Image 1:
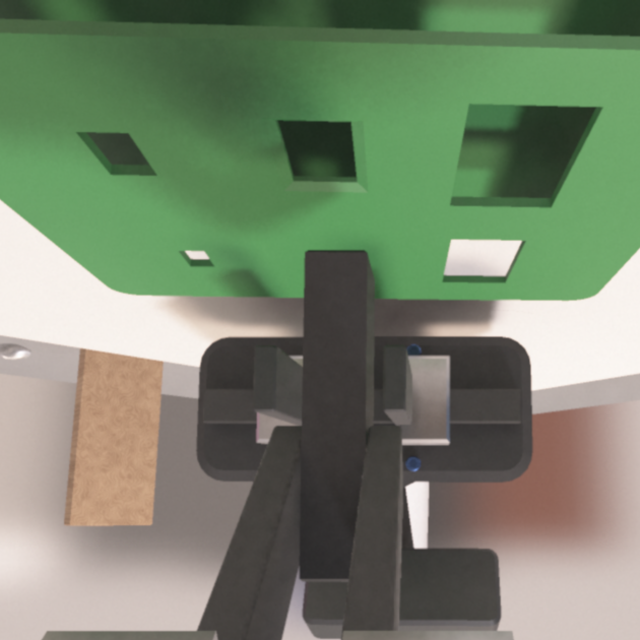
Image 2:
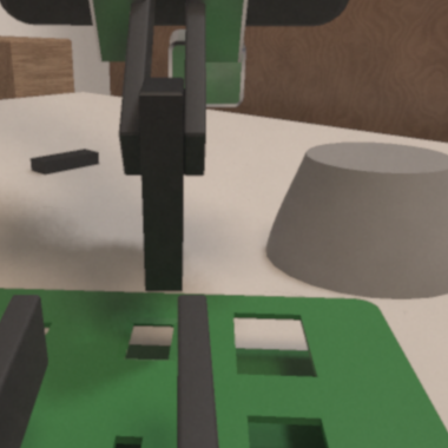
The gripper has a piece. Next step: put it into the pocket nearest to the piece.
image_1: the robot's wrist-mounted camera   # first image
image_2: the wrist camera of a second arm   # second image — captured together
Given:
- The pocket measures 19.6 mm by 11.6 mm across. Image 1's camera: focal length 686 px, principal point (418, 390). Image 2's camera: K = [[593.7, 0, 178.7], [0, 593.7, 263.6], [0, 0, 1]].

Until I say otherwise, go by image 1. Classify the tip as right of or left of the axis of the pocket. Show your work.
Tip at (342, 264), pocket at (319, 159)
Gap along the axis ≈ 18.6 mm
Pushed straight in, it lands at (344, 159)
Its miss has a component of 24.9 px right
Scale that way ≈ 6.02 px/mm
Offset = 24.9 / 6.02 = 4.1 mm
So: right
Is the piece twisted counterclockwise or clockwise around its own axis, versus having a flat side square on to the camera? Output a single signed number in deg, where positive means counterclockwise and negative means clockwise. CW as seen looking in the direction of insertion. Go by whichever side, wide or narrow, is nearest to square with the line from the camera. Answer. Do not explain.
7
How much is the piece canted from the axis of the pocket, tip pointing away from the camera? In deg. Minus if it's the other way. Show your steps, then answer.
If it were straight, the piece would be seen about 69° from end-on
It's seen about 75° from end-on
Its back end leans 75 - 69 = 6° farther from the camera, so its tip points closer to the camera
So: -6
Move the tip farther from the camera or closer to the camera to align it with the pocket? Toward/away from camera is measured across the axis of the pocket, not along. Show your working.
Image 1: tip at (342, 264), pocket at (319, 159)
Image 2: tip at (165, 275), pocket at (150, 337)
Let g be the gap along the axis, d the offset away from image 1's camera, and s the offset to the right in image 1
s ≈ 4.1 mm
In image 1 it looks 16.0 mm out along the axis: 0.88 g + 0.48 d - 0.01 s = 16.0
In image 2 it looks 16.1 mm out along the axis: 0.87 g - 0.48 d - 0.1 s = 16.1
Solving: g = 18.6 mm, d = -0.7 mm
So: farther
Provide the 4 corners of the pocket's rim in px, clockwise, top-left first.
(275, 125), (351, 127), (357, 187), (293, 186)
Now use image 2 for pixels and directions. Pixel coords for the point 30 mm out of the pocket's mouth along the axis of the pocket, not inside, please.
(148, 234)
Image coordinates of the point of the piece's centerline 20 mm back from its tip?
(164, 205)
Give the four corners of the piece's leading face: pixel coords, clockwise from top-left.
(151, 260), (181, 261), (180, 291), (146, 291)
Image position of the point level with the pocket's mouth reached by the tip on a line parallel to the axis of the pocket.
(165, 337)
